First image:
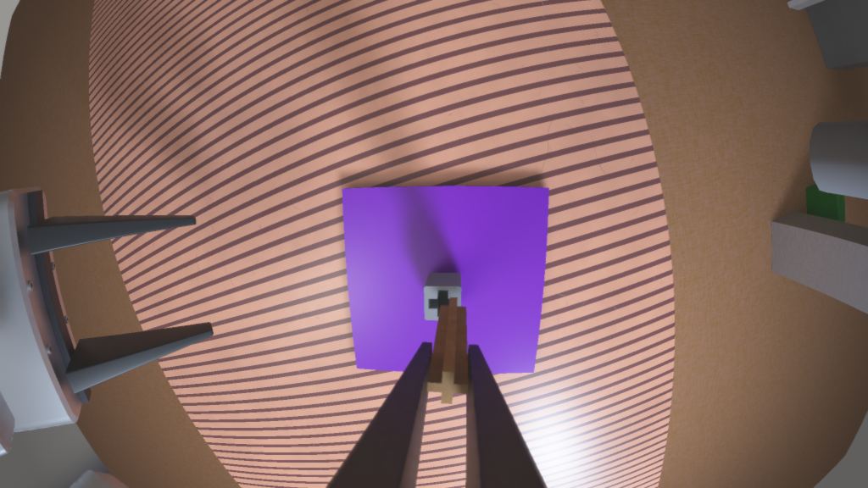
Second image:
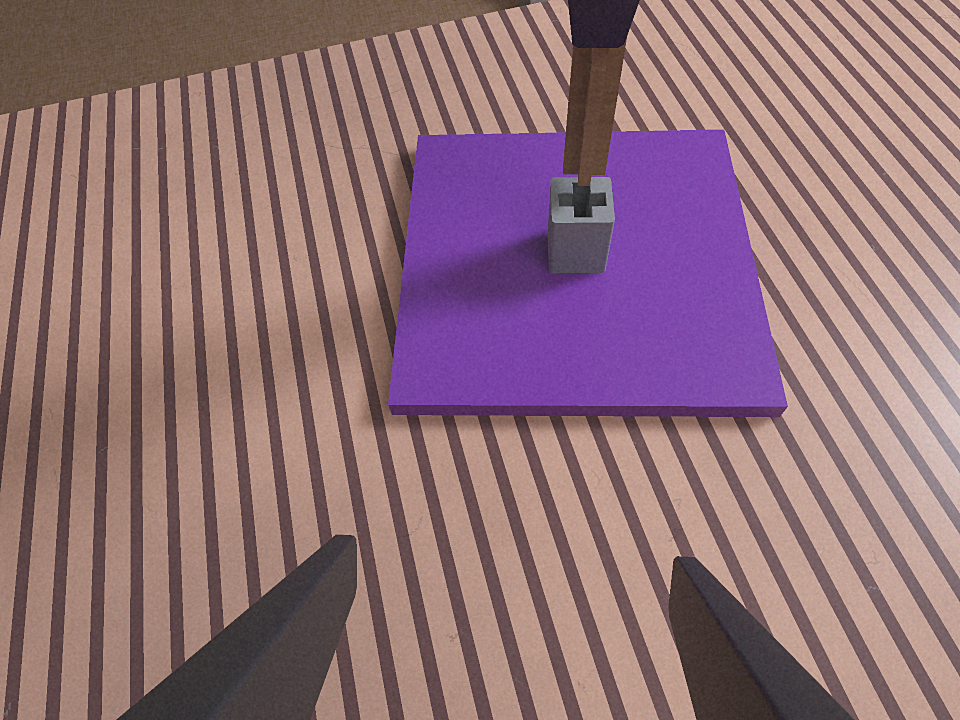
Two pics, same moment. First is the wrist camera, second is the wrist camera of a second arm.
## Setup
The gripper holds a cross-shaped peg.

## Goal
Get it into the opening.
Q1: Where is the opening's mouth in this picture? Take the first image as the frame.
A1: (442, 303)
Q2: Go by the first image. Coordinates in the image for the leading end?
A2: (453, 309)
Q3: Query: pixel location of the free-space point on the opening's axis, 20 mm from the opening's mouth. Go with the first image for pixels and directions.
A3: (440, 317)
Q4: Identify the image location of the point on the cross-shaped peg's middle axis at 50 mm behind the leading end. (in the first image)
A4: (450, 354)
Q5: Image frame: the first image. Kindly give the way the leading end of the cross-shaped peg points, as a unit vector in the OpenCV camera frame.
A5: [0.08, -0.22, 0.97]
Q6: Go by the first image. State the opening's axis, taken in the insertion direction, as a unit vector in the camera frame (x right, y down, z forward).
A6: [0.07, -0.22, 0.97]
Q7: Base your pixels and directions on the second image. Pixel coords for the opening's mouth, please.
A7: (582, 199)
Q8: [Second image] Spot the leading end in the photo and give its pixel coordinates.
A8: (583, 170)
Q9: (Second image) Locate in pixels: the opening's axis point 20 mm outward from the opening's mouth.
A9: (587, 155)
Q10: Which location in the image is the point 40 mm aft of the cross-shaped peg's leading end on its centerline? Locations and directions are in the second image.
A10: (596, 67)
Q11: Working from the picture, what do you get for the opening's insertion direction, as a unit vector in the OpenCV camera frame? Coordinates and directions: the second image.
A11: [0.05, 0.51, 0.86]
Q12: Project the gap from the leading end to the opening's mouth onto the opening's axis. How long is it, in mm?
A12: 7.5 mm
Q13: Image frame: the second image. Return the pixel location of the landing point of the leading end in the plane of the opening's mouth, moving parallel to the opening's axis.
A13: (582, 186)
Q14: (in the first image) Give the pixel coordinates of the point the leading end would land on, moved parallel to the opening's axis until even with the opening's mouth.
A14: (453, 304)
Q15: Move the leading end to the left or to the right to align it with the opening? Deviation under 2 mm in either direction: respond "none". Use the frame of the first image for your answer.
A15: left
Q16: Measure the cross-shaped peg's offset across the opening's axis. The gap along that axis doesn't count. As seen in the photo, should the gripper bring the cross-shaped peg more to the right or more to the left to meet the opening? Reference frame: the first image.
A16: It should bring it more to the left.
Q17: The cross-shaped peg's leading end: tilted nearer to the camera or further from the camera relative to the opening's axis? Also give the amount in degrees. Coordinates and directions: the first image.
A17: 0 deg
